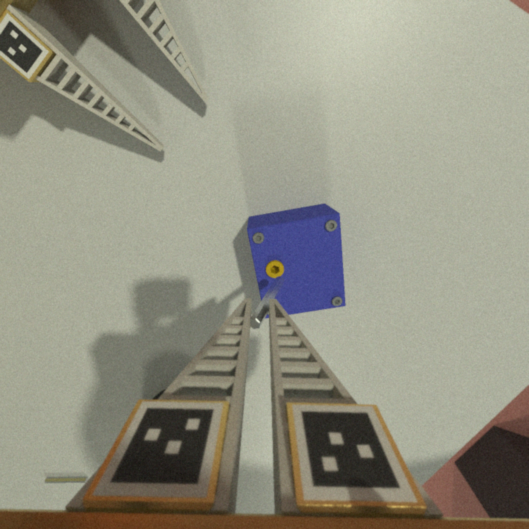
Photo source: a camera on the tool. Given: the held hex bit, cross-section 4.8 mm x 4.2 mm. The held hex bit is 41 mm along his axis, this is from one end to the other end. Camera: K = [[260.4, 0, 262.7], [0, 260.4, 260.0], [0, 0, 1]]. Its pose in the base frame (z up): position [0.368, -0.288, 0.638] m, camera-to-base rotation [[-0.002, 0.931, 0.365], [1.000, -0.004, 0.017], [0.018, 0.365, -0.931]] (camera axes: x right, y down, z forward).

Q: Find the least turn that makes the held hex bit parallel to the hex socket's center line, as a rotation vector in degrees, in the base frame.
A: [-18, 2, 0]

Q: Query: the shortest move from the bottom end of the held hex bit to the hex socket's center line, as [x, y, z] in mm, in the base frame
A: [2.3, -1.6, 0.0]

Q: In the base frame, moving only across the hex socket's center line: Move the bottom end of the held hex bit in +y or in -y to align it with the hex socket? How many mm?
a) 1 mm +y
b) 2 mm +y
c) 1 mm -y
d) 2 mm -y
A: d

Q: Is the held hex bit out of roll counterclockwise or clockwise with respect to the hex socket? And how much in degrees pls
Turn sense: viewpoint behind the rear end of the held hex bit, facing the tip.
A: Hard to tell from this view: probably between 33 deg clockwise and 3 deg clockwise. I'd look again from closer, or from another side.

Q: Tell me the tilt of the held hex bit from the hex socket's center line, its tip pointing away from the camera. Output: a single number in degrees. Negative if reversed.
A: 5

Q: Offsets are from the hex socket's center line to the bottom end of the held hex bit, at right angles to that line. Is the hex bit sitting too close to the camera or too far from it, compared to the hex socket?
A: Too close

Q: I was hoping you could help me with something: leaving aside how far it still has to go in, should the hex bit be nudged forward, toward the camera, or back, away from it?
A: back

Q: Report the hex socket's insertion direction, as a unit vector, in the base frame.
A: [0.00, 0.00, -1.00]

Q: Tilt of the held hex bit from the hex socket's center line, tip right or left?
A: right

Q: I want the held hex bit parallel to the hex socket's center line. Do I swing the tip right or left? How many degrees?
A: 17 deg left

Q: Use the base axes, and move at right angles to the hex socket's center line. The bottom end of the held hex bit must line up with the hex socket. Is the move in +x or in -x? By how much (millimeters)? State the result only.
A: 2 mm +x

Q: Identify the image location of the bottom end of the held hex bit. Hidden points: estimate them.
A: [280, 280]

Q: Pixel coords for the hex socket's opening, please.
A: [275, 270]

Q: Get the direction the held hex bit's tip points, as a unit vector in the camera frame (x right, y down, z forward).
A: [0.29, -0.32, 0.90]

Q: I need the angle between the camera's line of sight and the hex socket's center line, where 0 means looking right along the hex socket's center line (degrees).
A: 24

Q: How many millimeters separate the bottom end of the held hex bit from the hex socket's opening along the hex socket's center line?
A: 18 mm

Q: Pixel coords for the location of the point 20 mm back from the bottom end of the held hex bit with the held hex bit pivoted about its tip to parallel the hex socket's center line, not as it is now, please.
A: [284, 300]

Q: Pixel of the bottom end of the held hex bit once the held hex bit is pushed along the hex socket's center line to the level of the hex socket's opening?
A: [277, 266]

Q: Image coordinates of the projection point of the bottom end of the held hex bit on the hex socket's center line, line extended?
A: [277, 284]
